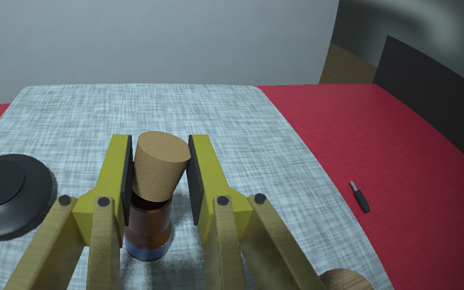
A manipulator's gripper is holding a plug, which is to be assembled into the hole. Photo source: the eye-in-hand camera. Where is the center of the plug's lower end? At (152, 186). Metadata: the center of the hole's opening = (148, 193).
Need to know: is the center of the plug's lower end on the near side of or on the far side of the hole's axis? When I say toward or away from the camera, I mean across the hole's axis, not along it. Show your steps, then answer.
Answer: Bottom at (152, 186), hole at (148, 193)
Gap along the axis ≈ 18.5 mm
Pushed straight in, it lands at (151, 206)
Its miss has a component of 12.7 px to the near side
Scale that way ≈ 1.22 px/mm
Offset = 12.7 / 1.22 = 10.4 mm
Answer: near side

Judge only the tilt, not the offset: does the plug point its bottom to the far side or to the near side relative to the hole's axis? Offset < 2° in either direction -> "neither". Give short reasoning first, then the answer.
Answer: Bottom at (152, 186)
20 mm back along its center line: (161, 158)
If it were straight, that would be at (153, 160)
The difference has a component of 3.7 px to the far side
At about 1.3 px/mm, that's 3.7 / 1.3 = 2.8 mm
Its rear end leans asin(2.8 / 20) = 8° that way, so its bottom points to the near side
Answer: near side

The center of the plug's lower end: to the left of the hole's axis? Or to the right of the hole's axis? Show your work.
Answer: Bottom at (152, 186), hole at (148, 193)
Gap along the axis ≈ 18.5 mm
Pushed straight in, it lands at (151, 206)
Its miss has a component of 2.9 px right
Scale that way ≈ 1.6 px/mm
Offset = 2.9 / 1.6 = 1.8 mm
Answer: right
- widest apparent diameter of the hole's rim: 43 px
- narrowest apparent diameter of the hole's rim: 32 px
